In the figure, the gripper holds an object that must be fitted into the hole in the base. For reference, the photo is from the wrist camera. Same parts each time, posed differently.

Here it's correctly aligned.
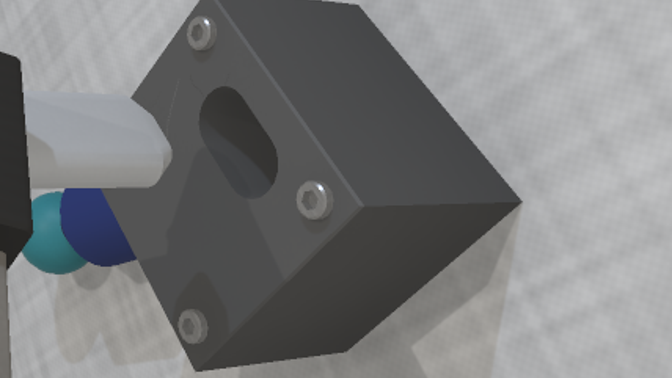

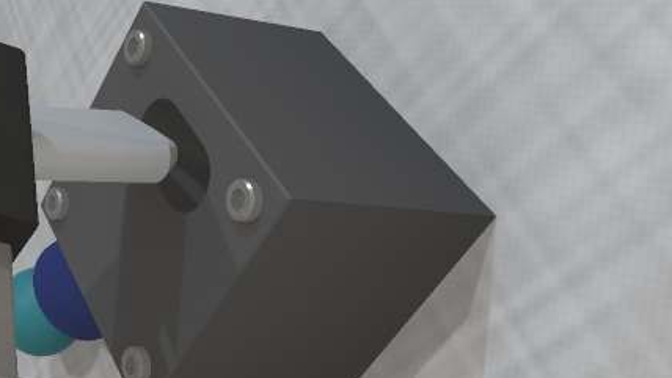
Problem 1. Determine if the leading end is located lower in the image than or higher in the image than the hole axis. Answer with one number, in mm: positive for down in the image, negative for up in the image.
-0.8
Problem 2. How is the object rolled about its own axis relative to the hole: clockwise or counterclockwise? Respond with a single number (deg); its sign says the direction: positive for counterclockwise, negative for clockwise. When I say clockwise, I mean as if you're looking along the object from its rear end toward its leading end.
17
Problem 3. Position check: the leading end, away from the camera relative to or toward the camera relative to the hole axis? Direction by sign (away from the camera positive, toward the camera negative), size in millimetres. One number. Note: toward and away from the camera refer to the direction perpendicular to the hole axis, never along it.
3.0
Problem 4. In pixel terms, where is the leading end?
[157, 147]
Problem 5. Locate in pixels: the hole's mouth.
[172, 154]
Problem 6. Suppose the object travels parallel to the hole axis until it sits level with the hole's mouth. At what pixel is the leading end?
[160, 147]

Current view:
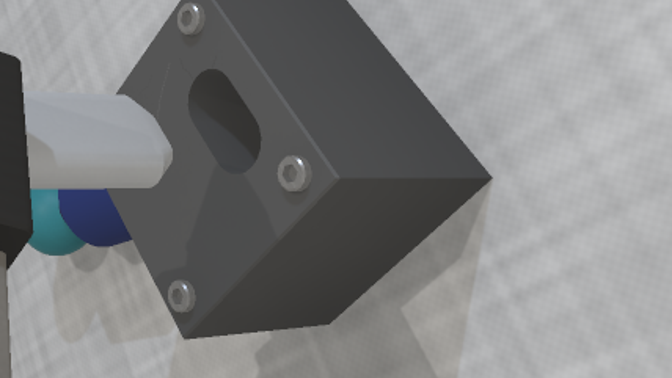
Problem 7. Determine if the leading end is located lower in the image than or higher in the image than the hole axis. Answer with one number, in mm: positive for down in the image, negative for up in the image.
3.6
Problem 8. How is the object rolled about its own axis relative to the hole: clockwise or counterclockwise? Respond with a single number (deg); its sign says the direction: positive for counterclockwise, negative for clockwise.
0
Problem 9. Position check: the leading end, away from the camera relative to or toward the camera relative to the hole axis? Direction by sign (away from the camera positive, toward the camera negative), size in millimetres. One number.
-8.5
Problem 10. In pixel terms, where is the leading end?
[155, 141]
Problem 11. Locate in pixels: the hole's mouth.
[222, 120]
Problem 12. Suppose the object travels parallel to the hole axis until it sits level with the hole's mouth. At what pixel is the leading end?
[260, 143]

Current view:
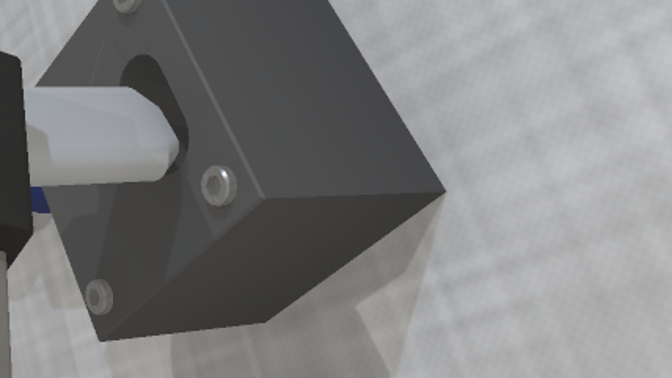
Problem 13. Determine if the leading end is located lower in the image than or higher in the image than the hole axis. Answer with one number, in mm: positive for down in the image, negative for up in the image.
2.8
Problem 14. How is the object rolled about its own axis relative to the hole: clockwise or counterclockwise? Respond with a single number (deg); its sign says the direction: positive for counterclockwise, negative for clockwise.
7
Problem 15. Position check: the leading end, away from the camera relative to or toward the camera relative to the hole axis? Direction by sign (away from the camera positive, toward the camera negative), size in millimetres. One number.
-2.6
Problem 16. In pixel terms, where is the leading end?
[161, 132]
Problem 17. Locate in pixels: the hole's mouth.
[152, 113]
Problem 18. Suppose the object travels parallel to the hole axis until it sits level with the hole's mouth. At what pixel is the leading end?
[163, 132]

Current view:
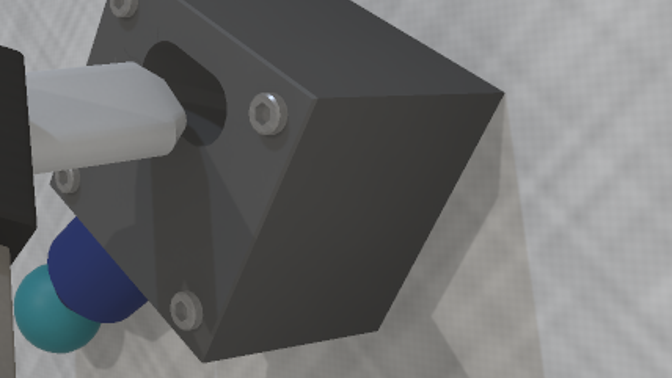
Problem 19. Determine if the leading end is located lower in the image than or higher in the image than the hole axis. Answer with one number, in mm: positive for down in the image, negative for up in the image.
1.8
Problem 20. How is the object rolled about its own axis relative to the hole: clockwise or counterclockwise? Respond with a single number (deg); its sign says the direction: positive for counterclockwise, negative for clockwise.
-18
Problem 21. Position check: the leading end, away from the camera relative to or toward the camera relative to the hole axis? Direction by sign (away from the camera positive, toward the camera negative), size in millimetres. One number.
1.6
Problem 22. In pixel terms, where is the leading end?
[168, 105]
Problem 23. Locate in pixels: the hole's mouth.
[181, 92]
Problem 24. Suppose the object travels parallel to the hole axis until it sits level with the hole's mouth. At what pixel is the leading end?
[174, 104]
